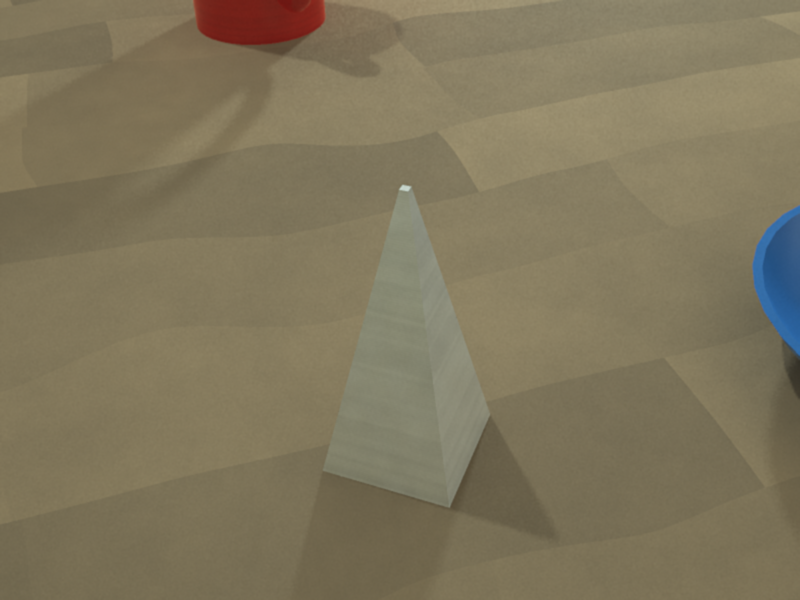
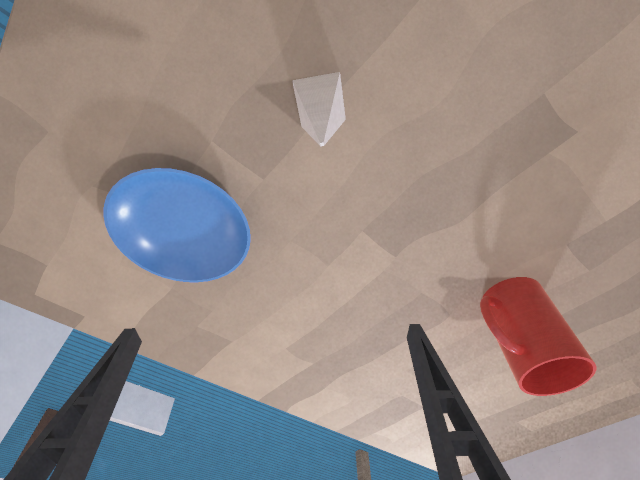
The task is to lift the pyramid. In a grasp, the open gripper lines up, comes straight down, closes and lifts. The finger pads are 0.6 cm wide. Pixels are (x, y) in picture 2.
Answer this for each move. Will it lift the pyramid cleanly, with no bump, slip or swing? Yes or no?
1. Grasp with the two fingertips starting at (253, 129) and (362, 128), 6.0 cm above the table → Yes
